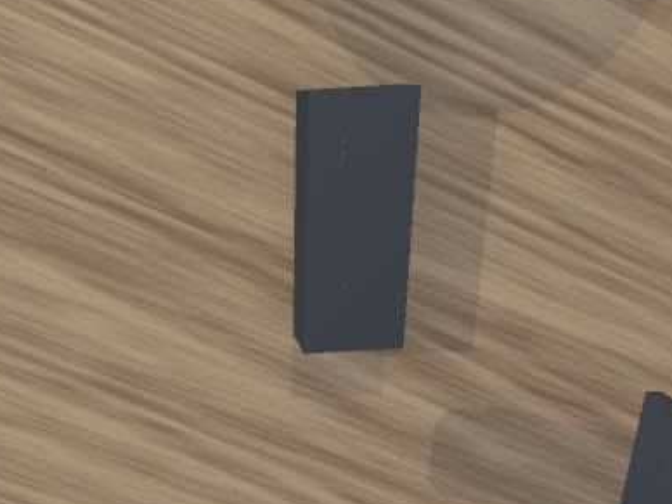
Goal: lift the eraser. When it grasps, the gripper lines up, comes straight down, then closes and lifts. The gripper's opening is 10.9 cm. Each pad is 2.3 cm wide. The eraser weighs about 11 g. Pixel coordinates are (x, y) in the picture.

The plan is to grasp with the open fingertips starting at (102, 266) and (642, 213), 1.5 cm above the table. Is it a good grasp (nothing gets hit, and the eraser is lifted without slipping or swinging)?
No.
